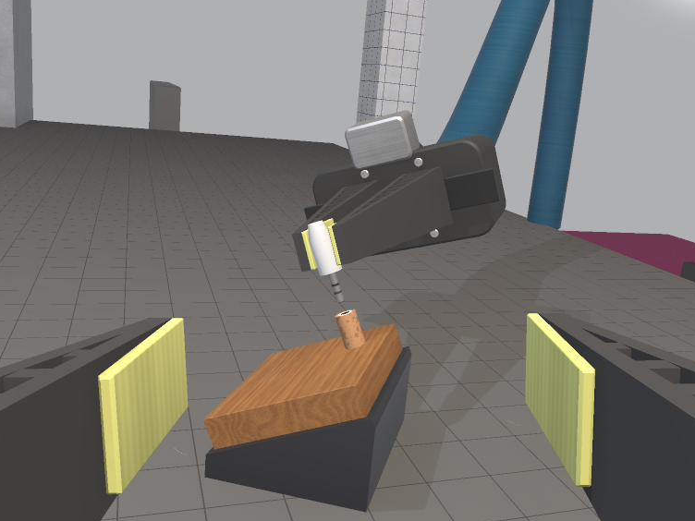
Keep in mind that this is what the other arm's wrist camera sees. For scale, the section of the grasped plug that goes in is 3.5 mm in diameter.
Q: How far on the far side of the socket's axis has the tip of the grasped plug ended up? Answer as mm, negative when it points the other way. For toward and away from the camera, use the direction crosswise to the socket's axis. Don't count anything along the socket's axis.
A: 0.1
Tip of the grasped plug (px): (341, 302)
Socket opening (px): (345, 313)
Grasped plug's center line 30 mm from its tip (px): (319, 236)
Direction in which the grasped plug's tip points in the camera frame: [0.30, 0.94, 0.14]
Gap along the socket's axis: 5.1 mm
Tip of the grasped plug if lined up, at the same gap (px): (341, 302)
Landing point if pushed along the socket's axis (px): (344, 313)
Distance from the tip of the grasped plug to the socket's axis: 0.1 mm
